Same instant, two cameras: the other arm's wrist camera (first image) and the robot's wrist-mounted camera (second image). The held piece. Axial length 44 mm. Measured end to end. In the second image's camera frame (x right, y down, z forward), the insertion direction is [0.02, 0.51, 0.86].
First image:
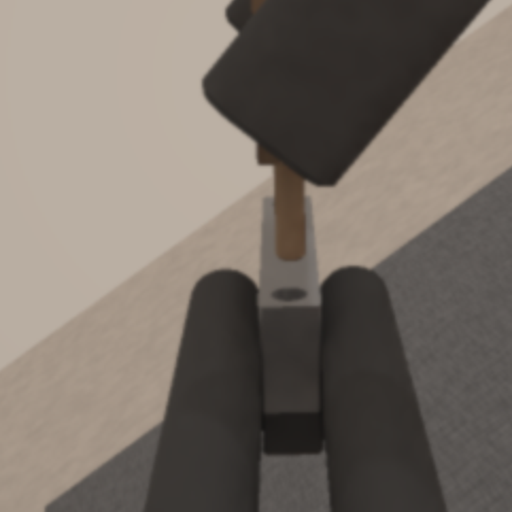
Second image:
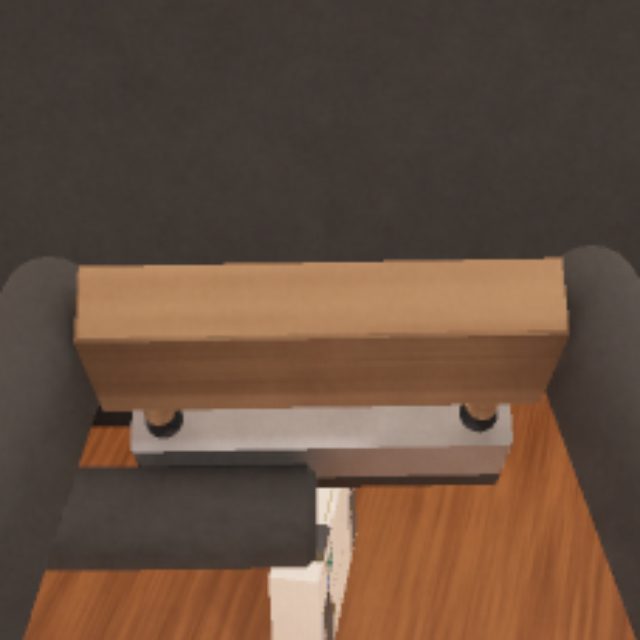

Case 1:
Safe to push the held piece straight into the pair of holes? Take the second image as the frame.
Yes. It's lined up and straight, so push it straight in.

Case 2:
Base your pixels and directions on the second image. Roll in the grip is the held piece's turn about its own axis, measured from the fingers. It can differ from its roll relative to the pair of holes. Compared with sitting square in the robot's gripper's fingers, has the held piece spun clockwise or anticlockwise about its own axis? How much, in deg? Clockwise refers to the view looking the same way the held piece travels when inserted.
0 degrees
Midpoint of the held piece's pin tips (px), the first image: (289, 212)
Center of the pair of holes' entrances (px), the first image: (288, 243)
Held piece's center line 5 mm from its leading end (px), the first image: (288, 183)
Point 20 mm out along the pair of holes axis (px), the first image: (285, 127)
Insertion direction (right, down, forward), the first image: [0.02, 0.98, 0.19]
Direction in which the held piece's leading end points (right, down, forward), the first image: [0.02, 0.98, 0.19]
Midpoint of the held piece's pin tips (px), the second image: (320, 407)
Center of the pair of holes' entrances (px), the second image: (321, 416)
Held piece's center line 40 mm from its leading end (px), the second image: (321, 310)
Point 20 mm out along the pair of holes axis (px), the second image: (320, 373)
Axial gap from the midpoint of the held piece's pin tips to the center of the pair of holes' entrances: 6 mm
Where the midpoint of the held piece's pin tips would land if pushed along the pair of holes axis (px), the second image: (321, 418)
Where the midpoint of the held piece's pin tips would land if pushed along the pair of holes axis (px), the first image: (290, 243)

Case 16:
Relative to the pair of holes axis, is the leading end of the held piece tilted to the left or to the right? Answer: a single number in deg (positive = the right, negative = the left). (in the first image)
0
